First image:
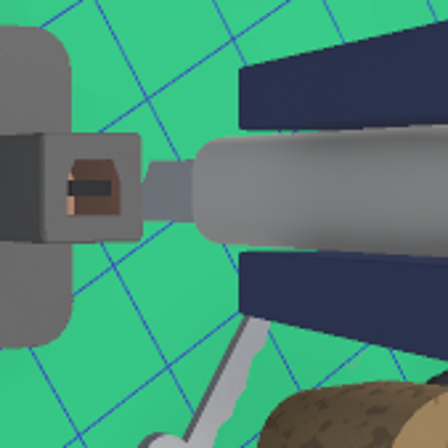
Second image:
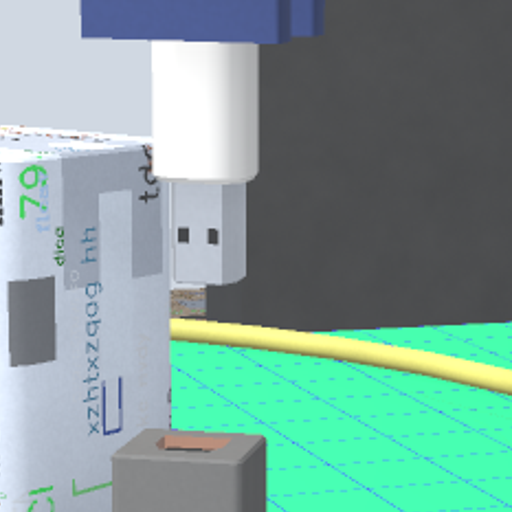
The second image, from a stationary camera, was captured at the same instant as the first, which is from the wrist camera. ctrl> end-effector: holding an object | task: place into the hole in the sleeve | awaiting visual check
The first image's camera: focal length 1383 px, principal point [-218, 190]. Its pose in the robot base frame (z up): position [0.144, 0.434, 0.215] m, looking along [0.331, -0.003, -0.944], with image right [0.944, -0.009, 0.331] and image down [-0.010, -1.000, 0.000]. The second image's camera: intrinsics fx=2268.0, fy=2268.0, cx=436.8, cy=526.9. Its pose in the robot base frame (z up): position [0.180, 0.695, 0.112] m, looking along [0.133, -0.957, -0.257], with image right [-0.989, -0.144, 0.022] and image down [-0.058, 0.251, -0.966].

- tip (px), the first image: [168, 190]
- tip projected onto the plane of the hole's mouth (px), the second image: [207, 444]
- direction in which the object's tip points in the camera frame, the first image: [-0.33, 0.00, 0.94]
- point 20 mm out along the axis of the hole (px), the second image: [189, 279]
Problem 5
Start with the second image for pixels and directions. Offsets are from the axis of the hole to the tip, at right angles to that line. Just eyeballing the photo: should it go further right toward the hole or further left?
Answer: It should go further left.
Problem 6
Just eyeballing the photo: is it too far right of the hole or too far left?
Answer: It's too far right.
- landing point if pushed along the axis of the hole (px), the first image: [81, 190]
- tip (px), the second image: [206, 280]
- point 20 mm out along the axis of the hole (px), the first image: [182, 187]
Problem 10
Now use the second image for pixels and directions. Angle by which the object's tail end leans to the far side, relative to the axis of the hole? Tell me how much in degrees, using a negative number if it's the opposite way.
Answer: 0
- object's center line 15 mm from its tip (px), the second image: [206, 152]
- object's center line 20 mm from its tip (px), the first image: [277, 190]
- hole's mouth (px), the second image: [190, 443]
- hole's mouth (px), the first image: [94, 187]
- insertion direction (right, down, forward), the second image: [-0.02, 0.97, 0.26]
